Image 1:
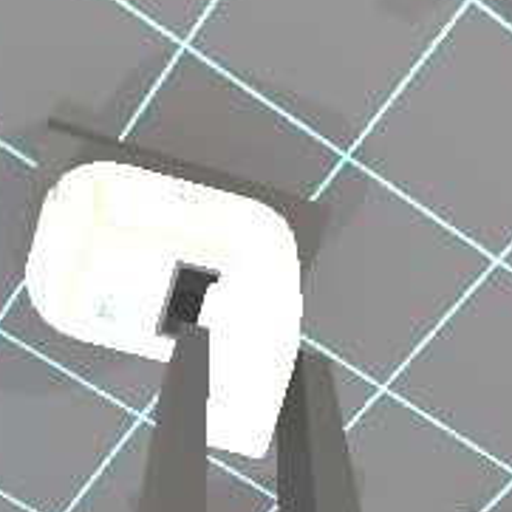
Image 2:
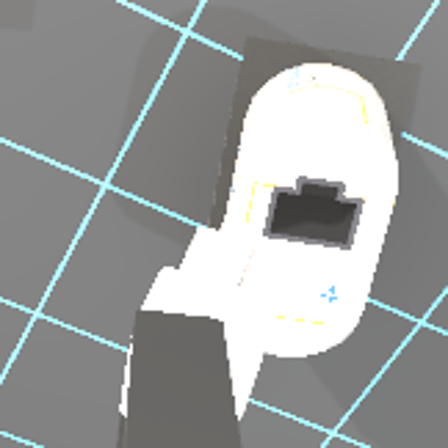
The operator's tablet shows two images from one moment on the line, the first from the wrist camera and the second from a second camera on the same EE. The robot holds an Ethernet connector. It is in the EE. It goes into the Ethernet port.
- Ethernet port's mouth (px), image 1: (192, 304)
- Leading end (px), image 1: (235, 309)
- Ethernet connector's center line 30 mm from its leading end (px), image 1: (238, 386)
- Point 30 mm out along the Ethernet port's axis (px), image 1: (187, 412)
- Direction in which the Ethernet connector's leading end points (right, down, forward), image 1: [-0.01, -0.37, 0.93]
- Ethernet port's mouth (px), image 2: (312, 218)
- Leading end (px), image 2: (236, 255)
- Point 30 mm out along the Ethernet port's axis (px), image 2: (322, 325)
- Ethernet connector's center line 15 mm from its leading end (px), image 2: (212, 313)
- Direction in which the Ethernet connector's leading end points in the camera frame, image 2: [0.25, -0.59, 0.77]
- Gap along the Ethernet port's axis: 20 mm
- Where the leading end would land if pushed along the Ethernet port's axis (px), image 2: (237, 187)
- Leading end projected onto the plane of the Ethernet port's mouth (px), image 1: (234, 242)
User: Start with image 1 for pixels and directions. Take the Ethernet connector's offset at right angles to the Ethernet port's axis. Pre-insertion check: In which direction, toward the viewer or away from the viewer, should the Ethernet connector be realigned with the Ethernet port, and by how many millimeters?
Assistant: Away from the viewer, 11 mm
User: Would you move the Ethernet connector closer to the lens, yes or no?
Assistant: No
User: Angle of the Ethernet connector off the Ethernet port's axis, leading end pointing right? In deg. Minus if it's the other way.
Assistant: 0
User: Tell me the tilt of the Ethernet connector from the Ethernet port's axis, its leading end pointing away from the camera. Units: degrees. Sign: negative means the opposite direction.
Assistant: 12
